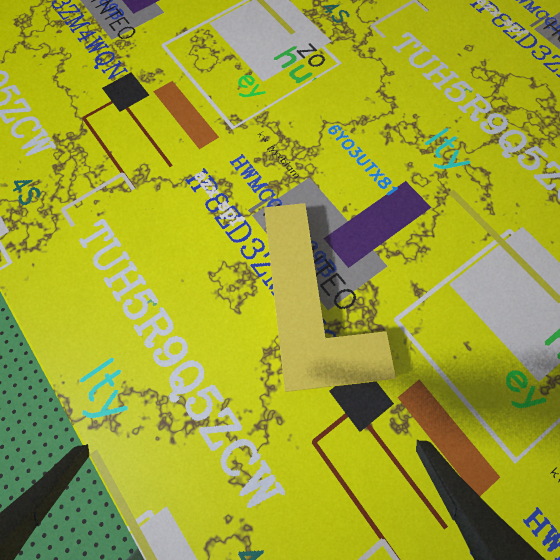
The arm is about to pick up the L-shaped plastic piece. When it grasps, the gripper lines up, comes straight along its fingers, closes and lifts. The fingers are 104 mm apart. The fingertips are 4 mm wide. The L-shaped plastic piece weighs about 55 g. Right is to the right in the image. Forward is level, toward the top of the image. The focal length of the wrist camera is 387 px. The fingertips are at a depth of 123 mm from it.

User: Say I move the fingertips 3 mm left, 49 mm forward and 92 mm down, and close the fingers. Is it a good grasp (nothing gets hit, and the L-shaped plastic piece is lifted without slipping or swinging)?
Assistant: No
